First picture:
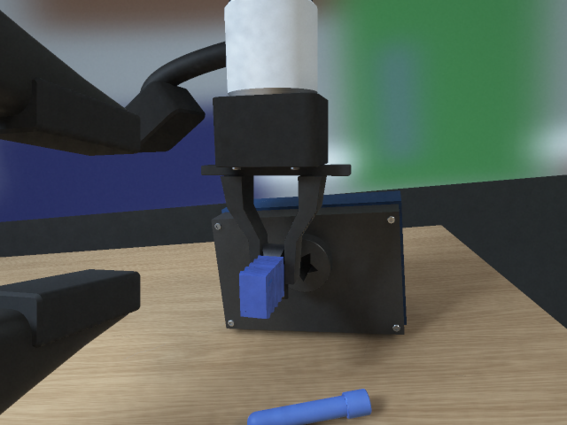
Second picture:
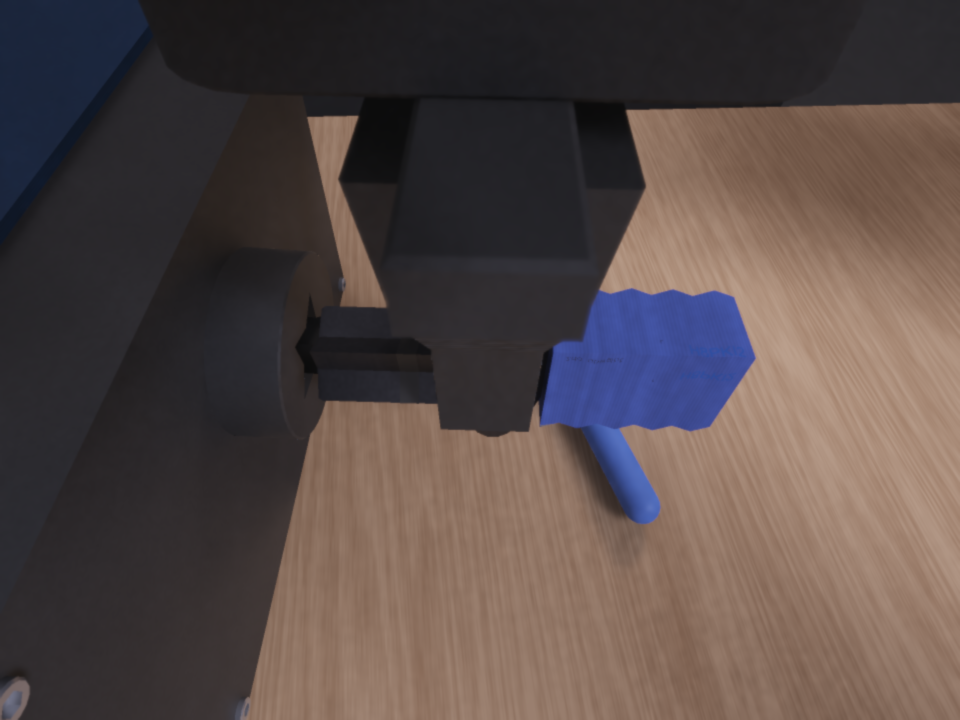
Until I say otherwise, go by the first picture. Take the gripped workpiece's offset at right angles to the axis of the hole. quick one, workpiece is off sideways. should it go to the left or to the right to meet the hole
to the right
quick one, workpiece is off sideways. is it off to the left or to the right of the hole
to the left
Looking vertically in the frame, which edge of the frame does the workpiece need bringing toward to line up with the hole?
The bottom edge
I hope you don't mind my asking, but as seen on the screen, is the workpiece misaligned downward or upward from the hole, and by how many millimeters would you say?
Upward, 8 mm
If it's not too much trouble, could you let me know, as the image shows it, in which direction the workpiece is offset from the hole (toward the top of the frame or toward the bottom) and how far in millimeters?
Toward the top of the frame, 8 mm
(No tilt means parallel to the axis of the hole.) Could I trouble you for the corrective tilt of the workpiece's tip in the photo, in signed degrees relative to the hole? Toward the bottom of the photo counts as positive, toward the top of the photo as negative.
-3.0°
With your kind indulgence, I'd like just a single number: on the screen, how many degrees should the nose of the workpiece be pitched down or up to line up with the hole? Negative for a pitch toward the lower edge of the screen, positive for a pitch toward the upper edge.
+3.0°
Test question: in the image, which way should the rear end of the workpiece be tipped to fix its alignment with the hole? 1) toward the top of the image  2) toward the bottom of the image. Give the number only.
2
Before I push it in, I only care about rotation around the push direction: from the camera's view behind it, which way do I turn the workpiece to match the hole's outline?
Counterclockwise
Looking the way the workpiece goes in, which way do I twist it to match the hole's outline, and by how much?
Counterclockwise, 4.2°
